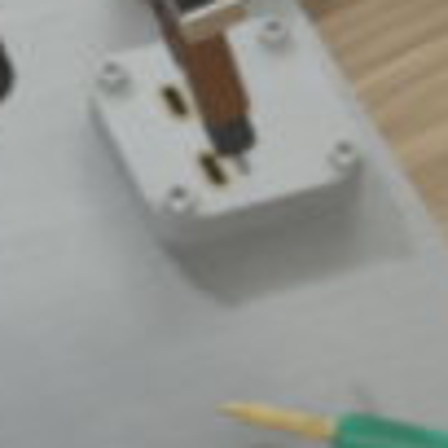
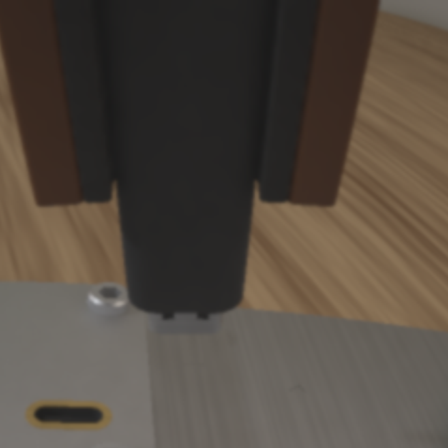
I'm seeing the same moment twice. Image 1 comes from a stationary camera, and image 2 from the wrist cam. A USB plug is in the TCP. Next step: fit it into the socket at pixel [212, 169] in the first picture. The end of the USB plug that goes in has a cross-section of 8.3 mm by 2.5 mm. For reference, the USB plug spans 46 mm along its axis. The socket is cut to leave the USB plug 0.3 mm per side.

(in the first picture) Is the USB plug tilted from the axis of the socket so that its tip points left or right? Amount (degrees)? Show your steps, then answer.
Tip at [240, 163]
10 mm back along its center line: [227, 126]
If it were straight, that would be at [243, 126]
The difference has a component of 16.5 px left
At about 5.32 px/mm, that's 16.5 / 5.32 = 3.1 mm
Its rear end leans asin(3.1 / 10) = 18° that way, so its tip points right
So: Right, 18 degrees
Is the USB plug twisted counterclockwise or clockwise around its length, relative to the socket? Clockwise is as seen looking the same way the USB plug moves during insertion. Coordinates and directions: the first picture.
Clockwise
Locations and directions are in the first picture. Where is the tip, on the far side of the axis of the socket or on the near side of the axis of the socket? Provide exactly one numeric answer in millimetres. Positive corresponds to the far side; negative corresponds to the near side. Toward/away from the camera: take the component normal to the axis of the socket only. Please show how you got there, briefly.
The first picture: tip at [240, 163], socket at [212, 169]
The second picture: tip at [185, 326], socket at [68, 414]
Let g be the gap along the axis, d the offset away from the first picture's camera, and s the offset to the right in the first picture
s ≈ 5.3 mm
In the first picture it looks 1.7 mm out along the axis: 0.68 g + 0.73 d = 1.7
In the second picture it looks 12.8 mm across the axis (right is positive): -0.89 d + 0.45 s = 12.8
Solving: g = 15.1 mm, d = -11.7 mm
So: -11.7
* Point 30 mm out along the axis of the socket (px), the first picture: [221, 62]
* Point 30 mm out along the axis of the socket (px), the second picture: [79, 195]
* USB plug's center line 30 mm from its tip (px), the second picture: [185, 95]
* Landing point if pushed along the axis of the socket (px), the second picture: [168, 420]
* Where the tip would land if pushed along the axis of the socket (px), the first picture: [236, 215]
